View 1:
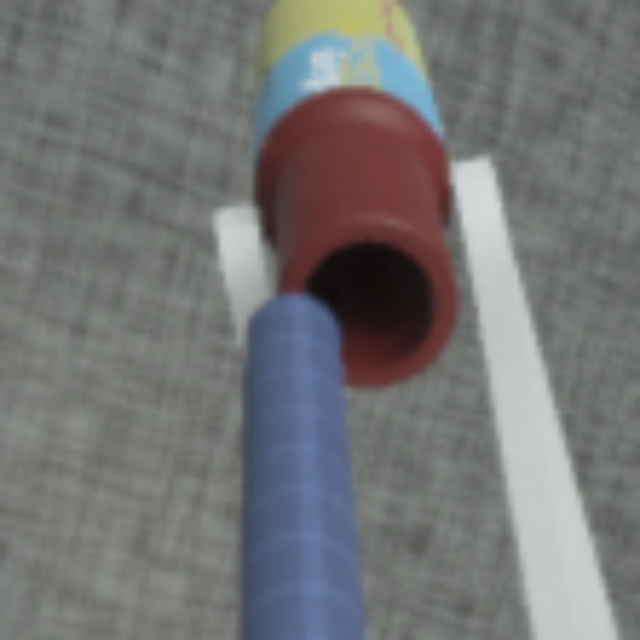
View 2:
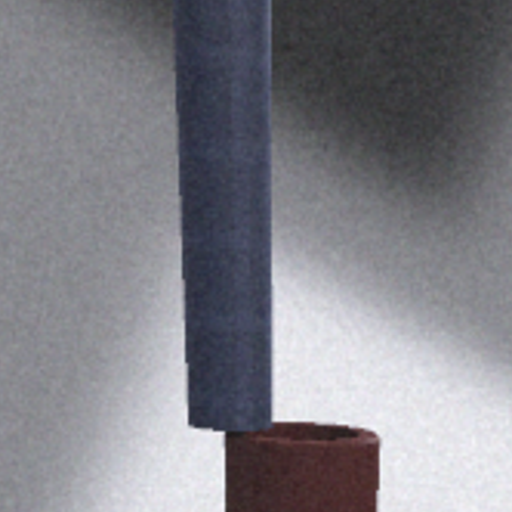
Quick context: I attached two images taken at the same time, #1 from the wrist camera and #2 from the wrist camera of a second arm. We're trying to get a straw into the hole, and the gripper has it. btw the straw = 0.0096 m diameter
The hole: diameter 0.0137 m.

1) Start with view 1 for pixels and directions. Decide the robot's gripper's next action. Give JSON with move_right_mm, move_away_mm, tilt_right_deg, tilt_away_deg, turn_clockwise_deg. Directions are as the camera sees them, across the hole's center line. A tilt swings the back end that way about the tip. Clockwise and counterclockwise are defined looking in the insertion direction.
{"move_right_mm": 7.9, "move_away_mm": -2.7, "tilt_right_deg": 0, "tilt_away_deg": 0, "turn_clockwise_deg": 0}
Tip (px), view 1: (291, 339)
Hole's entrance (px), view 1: (368, 306)
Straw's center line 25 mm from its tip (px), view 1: (295, 447)
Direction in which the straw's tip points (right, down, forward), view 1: [-0.10, -0.56, 0.82]
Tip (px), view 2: (230, 425)
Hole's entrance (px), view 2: (302, 431)
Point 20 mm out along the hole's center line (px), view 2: (304, 240)
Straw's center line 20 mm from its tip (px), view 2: (226, 229)
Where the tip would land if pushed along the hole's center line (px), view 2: (230, 431)
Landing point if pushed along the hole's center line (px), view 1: (291, 337)
